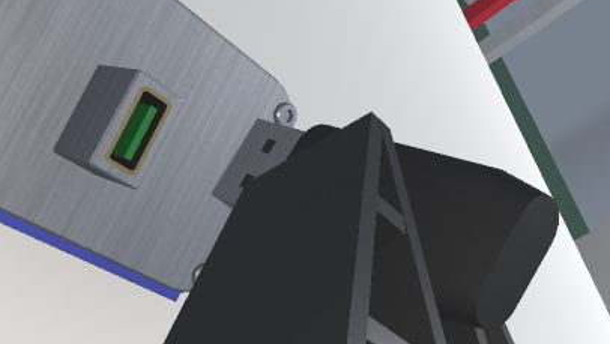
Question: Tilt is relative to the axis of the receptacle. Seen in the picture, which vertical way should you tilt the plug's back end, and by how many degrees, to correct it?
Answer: Up, 3°

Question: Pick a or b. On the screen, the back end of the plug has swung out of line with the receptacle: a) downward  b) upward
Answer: a

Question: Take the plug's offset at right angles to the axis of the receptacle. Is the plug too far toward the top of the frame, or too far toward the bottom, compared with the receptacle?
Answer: Too far toward the bottom

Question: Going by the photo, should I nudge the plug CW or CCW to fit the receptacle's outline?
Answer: Nudge it 4° CCW.

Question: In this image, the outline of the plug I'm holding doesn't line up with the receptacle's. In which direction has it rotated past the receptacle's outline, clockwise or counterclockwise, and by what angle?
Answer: Clockwise, 4°.
